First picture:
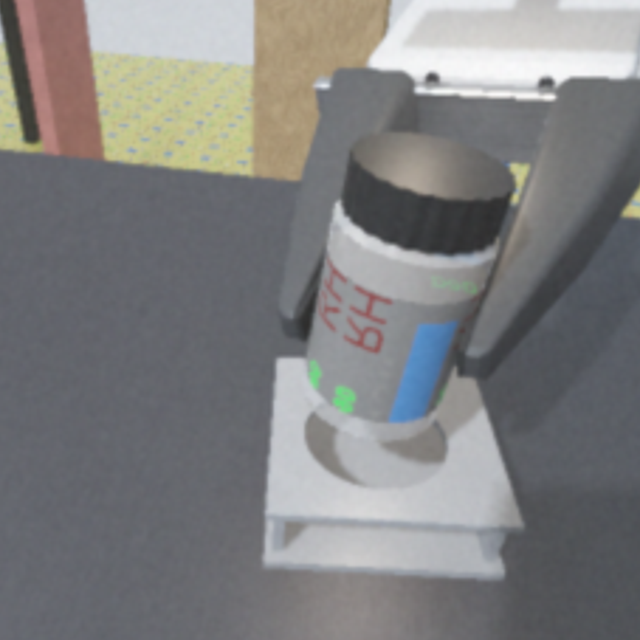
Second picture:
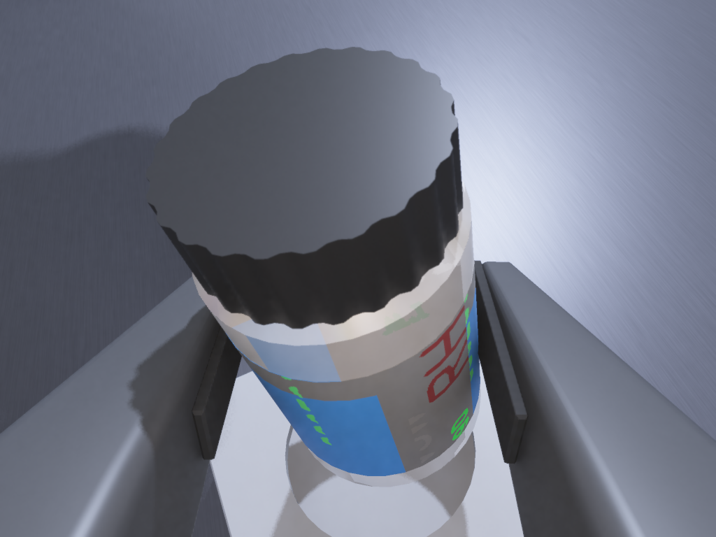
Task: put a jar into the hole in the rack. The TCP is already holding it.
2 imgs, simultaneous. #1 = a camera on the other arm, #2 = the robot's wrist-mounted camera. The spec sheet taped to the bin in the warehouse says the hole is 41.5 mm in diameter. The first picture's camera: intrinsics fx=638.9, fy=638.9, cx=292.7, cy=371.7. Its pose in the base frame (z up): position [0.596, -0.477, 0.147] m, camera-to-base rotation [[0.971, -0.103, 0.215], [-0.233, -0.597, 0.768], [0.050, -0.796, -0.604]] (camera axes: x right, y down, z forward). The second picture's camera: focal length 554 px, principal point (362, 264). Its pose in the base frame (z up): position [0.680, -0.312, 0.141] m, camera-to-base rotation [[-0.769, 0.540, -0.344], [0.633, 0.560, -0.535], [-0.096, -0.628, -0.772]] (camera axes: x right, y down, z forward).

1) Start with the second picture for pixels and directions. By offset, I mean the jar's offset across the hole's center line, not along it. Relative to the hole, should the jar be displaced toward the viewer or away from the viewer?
Toward the viewer
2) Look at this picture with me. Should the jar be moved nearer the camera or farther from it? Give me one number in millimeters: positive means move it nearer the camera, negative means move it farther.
+3.4 mm
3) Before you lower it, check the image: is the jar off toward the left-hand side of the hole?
No
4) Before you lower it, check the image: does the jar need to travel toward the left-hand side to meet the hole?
Yes
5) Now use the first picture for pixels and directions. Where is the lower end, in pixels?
(368, 396)
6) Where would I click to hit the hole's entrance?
(375, 436)
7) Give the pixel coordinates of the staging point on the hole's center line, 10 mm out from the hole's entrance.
(380, 409)
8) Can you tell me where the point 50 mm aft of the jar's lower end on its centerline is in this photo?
(414, 229)
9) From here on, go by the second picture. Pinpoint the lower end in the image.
(387, 395)
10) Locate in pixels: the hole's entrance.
(378, 444)
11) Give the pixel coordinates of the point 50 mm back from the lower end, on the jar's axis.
(329, 228)
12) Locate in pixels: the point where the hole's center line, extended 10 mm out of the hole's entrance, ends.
(375, 426)
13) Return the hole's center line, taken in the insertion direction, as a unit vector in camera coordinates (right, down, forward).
[0.10, 0.63, 0.77]
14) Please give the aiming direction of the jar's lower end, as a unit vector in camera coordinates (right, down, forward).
[0.19, 0.62, 0.76]
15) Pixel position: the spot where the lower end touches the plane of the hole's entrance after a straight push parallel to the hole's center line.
(391, 427)
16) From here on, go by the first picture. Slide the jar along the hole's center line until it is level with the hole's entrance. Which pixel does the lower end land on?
(361, 440)
